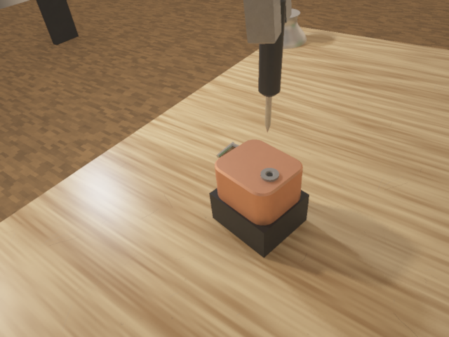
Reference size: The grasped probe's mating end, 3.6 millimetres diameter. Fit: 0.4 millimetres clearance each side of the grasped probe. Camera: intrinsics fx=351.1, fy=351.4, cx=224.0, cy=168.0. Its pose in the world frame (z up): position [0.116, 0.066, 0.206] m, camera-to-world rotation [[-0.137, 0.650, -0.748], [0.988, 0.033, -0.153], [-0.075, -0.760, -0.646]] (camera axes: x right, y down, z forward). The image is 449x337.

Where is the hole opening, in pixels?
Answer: [269, 173]
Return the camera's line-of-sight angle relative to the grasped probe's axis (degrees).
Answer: 57°
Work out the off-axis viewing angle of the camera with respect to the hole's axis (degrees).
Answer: 49°
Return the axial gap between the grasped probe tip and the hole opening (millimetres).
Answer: 27.4 mm
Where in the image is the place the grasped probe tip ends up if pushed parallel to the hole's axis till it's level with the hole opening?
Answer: [267, 166]
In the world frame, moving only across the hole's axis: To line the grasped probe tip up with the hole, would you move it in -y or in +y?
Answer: +y
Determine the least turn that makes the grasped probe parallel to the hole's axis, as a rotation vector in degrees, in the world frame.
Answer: [2, 2, 0]
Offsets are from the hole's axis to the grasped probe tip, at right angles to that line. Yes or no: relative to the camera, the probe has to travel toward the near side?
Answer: Yes
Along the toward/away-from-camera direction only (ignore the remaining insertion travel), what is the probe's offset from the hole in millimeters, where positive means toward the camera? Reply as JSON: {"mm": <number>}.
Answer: {"mm": -6.8}
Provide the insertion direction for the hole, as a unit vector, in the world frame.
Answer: [0.00, 0.00, -1.00]
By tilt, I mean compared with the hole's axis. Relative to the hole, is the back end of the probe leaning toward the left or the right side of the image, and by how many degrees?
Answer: Toward the right side, 2 degrees
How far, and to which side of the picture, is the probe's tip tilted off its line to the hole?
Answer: 2° to the left
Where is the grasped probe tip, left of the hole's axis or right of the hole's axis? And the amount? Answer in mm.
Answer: left, 1.6 mm
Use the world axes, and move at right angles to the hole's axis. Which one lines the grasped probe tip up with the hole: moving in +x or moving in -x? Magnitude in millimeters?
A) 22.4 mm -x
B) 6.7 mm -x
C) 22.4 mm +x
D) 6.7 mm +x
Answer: D
